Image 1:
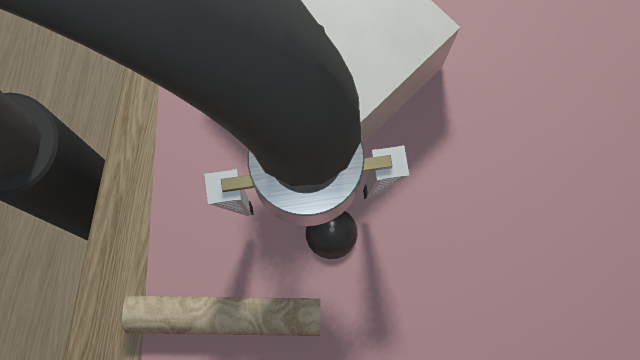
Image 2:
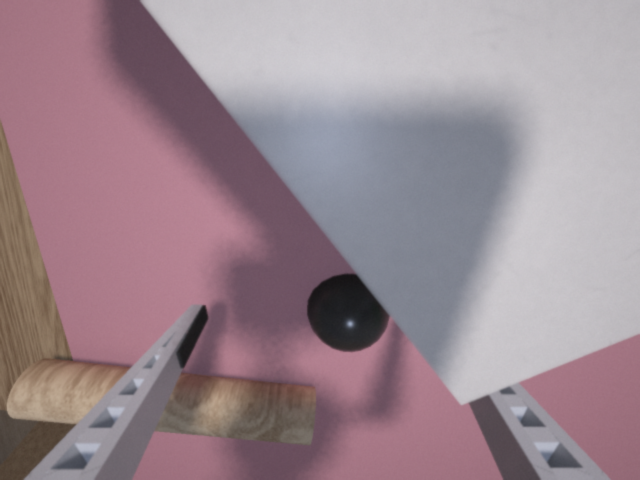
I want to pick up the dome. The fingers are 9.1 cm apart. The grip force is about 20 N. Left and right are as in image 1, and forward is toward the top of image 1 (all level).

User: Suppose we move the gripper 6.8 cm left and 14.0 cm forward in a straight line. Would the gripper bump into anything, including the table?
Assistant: Yes.
